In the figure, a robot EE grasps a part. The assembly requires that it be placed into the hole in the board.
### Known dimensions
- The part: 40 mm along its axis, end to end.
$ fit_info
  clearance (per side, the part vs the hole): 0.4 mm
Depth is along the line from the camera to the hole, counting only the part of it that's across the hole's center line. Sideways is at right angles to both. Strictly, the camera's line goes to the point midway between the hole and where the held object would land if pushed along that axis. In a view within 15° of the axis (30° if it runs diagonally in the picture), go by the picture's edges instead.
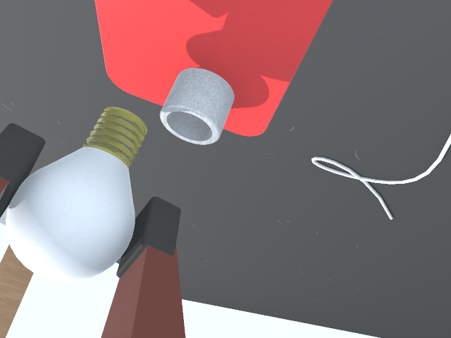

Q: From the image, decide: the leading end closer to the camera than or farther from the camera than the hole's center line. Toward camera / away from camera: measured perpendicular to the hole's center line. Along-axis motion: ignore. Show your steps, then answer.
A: Leading end at [126, 120], hole at [189, 127]
Gap along the axis ≈ 7.0 mm
Pushed straight in, it lands at [137, 99]
Its miss has a component of 2.0 px closer to the camera
Scale that way ≈ 1.92 px/mm
Offset = 2.0 / 1.92 = 1.0 mm
So: closer
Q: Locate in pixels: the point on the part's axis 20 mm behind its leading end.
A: [89, 190]
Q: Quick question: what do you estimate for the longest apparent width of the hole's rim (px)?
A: 49
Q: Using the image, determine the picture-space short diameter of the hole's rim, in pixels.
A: 24
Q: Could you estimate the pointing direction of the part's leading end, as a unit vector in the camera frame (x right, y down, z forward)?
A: [0.31, -0.84, 0.44]
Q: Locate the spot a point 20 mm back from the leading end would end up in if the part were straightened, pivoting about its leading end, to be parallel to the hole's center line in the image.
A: [89, 190]
